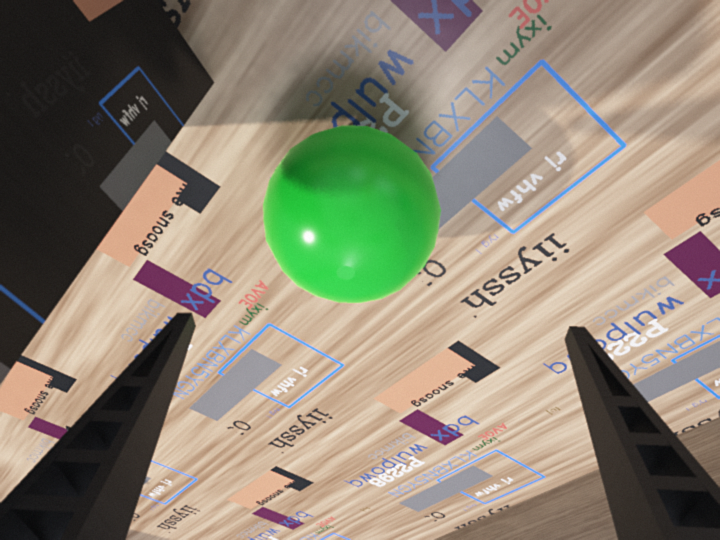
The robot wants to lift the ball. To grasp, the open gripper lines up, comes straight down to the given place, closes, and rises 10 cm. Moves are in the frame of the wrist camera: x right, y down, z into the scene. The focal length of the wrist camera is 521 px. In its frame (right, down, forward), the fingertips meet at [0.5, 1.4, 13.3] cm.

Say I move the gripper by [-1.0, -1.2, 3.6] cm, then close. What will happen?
The fingers miss it, and close on air.
